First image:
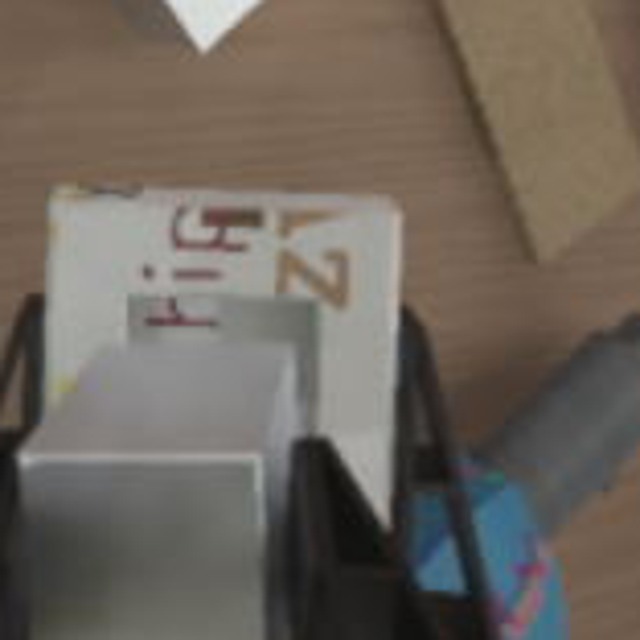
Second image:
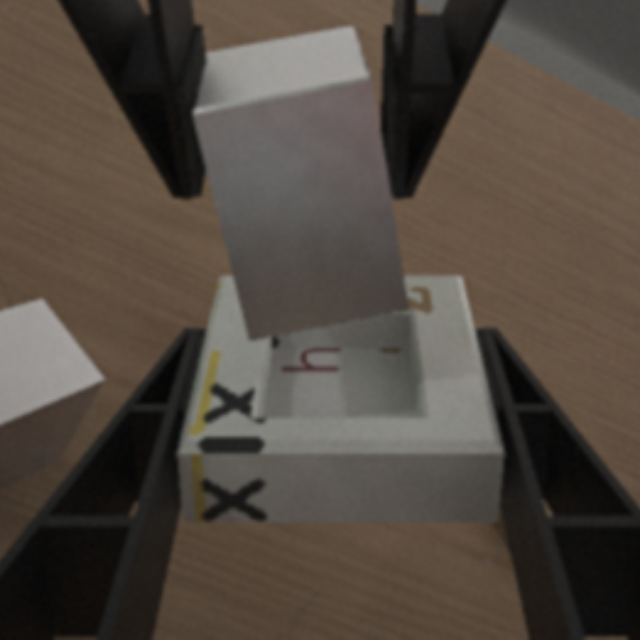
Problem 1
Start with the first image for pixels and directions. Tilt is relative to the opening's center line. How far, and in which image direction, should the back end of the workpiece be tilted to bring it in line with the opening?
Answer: 9° to the right
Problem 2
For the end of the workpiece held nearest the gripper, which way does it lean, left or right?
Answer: left
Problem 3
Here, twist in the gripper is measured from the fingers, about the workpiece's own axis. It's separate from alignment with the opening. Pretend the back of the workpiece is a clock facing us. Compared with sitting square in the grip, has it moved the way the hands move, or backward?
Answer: It has moved backward, 5°.
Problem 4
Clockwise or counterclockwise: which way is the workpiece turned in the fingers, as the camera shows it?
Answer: counterclockwise
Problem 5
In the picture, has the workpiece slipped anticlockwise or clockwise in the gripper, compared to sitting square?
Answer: anticlockwise
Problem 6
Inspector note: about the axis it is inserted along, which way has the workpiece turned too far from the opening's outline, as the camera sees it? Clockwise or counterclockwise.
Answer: counterclockwise
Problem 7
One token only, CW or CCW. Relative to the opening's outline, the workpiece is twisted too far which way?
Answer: CCW
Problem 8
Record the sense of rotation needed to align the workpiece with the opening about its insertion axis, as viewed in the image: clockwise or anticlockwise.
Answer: clockwise
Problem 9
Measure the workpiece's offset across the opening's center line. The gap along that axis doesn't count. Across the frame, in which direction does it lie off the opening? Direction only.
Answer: left
